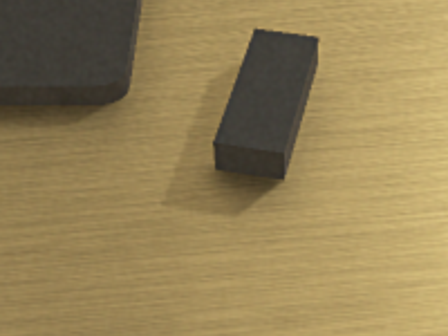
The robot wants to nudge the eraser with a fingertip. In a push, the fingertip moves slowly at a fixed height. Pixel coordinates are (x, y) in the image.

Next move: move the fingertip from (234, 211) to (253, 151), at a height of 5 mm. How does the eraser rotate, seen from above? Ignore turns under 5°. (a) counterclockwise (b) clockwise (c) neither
c
